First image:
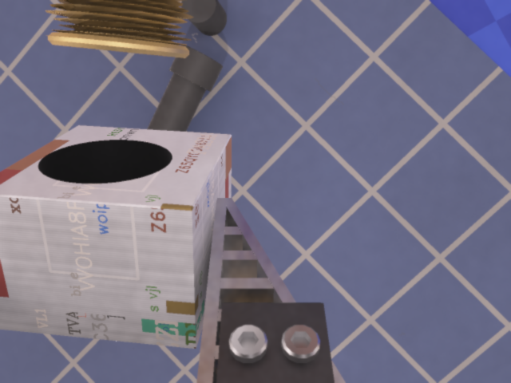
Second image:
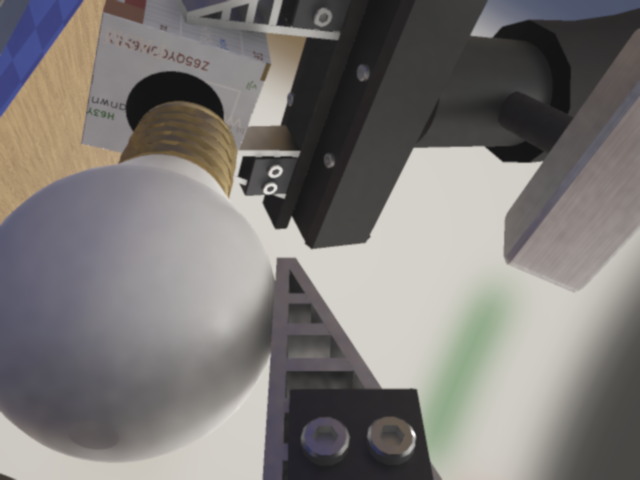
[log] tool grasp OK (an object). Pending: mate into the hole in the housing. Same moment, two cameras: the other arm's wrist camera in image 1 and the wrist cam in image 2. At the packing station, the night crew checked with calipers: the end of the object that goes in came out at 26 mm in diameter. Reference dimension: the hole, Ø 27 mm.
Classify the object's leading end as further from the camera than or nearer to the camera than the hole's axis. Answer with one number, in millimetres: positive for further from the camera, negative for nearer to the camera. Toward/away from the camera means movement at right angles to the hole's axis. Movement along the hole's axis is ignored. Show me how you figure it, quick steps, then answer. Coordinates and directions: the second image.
The second image: leading end at (186, 146), hole at (175, 114)
The first image: leading end at (121, 51), hole at (107, 159)
Let g be the gap along the axis, d the offset away from the second image's camera, and s the offset to the right in the second image
s ≈ 3.1 mm
In the second image it looks 7.5 mm out along the axis: 0.54 g + 0.84 d - 0.01 s = 7.5
In the first image it looks 19.7 mm out along the axis: 0.94 g + 0.07 d - 0.32 s = 19.7
Solving: g = 22.4 mm, d = -5.4 mm
Answer: -5.4
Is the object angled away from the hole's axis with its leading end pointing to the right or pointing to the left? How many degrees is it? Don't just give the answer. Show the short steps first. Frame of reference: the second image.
Leading end at (186, 146)
50 mm back along its center line: (142, 283)
If it were straight, that would be at (182, 301)
The difference has a component of 40.3 px to the left
At about 5.57 px/mm, that's 40.3 / 5.57 = 7.2 mm
Its tail end leans asin(7.2 / 50) = 8° that way, so its leading end points to the right
Answer: right, 8°
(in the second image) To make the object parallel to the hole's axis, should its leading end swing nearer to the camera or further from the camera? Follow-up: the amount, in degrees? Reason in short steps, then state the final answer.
Leading end at (186, 146)
50 mm back along its center line: (142, 283)
If it were straight, that would be at (182, 301)
The difference has a component of 14.2 px nearer to the camera
At about 3.51 px/mm, that's 14.2 / 3.51 = 4.0 mm
Its tail end leans asin(4.0 / 50) = 5° that way, so its leading end points further from the camera
Answer: nearer, 5°
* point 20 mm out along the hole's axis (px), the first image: (97, 61)
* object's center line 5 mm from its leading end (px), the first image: (122, 23)
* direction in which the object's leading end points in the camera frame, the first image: [-0.10, 0.96, 0.26]
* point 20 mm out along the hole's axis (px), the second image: (173, 157)
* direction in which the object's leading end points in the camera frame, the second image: [-0.02, -0.63, 0.78]
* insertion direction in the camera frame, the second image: [-0.15, -0.70, 0.70]
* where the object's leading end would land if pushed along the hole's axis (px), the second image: (187, 99)
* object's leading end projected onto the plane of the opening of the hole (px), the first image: (131, 164)
